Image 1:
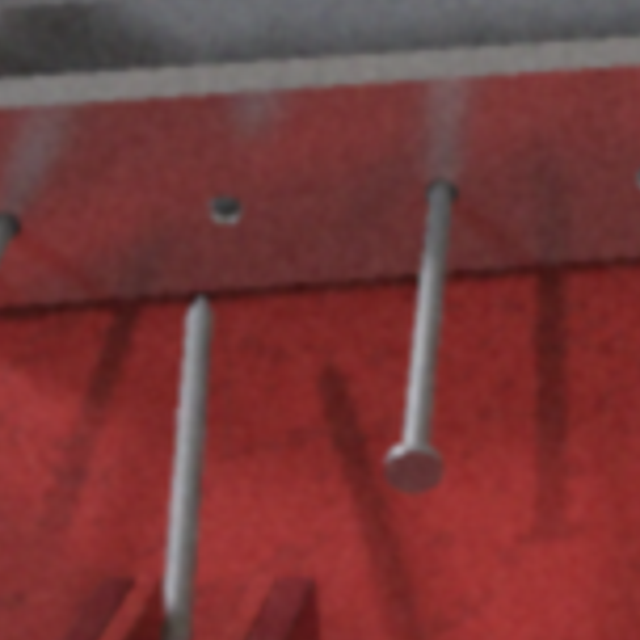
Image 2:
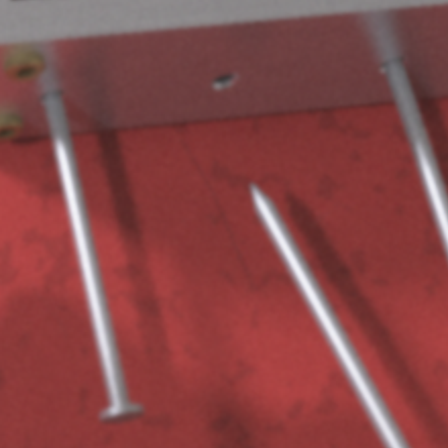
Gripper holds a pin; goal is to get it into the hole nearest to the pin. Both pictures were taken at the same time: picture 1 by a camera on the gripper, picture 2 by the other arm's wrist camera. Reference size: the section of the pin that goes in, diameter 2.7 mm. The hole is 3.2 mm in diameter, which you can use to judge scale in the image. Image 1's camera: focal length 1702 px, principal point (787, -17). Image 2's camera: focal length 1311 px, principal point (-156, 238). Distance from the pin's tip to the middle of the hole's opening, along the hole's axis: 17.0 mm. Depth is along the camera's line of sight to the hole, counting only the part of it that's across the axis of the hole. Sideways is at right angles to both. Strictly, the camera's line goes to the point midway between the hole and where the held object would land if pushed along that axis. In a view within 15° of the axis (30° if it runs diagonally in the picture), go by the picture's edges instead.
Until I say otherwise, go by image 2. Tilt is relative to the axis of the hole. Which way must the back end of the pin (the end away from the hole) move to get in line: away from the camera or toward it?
Away from the camera

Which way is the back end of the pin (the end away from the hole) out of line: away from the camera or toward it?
Toward it

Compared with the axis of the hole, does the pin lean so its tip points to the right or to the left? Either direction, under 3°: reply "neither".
left

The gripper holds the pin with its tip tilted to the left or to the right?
The tip is tilted to the left.
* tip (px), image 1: (202, 298)
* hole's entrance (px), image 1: (225, 209)
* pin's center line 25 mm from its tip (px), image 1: (193, 416)
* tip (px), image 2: (251, 184)
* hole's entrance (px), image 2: (224, 81)
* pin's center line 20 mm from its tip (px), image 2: (315, 299)
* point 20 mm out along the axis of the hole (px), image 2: (258, 200)
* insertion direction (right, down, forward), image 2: [-0.13, -0.91, 0.38]
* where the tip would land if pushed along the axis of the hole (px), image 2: (223, 83)
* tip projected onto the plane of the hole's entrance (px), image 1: (226, 213)
